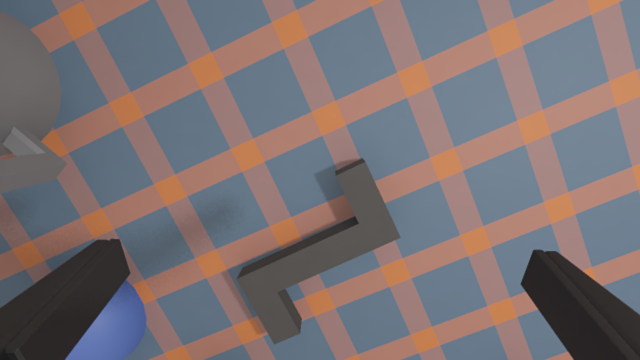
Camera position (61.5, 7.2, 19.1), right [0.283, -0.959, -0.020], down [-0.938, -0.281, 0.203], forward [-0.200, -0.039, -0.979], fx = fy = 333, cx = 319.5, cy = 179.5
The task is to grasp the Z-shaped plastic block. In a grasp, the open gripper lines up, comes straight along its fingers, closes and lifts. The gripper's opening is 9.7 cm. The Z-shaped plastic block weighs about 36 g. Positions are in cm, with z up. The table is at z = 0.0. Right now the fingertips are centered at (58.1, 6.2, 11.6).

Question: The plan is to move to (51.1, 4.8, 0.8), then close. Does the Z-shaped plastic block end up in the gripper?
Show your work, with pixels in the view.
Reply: Open fingertips: (234, 289) and (395, 294)
Their height above the table: 0.8 cm
Way in: clear.
The fingers overlap it by 0.8 cm from their tips.
Width at the pads: 2.8 cm
Once gripped, the pads press on it head-on.
Weight: about 36 g
Center of mass: (317, 253)
The pads can hold that.
Answer: Yes.
